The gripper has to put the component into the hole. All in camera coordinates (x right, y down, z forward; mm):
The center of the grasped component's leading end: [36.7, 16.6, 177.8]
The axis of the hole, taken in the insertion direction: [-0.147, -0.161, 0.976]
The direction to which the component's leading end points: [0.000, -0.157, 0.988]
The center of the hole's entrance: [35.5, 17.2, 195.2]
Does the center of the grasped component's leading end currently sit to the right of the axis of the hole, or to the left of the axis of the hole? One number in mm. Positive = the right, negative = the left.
-1.3
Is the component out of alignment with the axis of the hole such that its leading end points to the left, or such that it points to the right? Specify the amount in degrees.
8° right
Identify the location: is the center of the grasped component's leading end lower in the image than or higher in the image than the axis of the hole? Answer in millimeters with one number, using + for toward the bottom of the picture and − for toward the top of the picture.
-3.4
